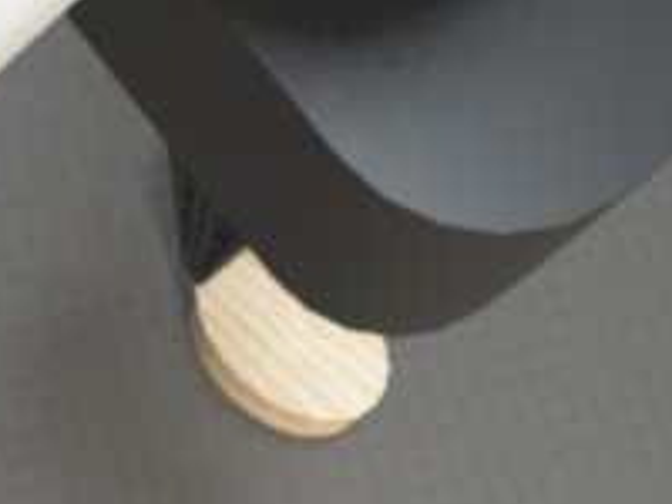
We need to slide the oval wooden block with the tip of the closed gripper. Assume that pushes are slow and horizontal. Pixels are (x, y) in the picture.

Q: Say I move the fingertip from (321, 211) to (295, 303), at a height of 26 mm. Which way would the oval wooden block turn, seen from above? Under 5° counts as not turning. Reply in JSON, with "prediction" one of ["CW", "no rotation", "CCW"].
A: {"prediction": "no rotation"}
